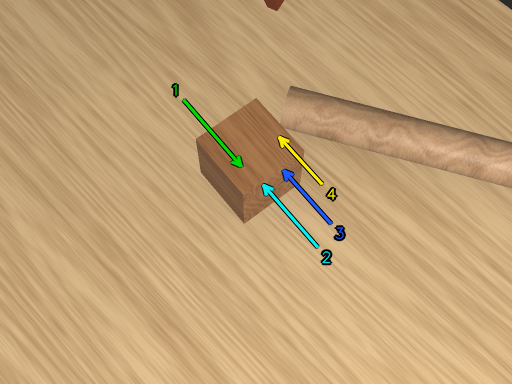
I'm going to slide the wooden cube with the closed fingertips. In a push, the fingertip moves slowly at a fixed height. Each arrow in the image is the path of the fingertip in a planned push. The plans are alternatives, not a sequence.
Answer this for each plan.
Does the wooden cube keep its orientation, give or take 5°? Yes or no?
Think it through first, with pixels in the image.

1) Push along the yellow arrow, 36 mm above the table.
Center of mass: (250, 161)
Path: (321, 183) to (280, 137)
Looking along the push, its line passes 18 mm right of the center of mass.
Pushing on the right turns it counterclockwise.
Answer: No

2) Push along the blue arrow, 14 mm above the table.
Center of mass: (250, 161)
Path: (330, 223) to (284, 171)
Looking along the push, its line passes 14 mm right of the center of mass.
Pushing on the right turns it counterclockwise.
Answer: No
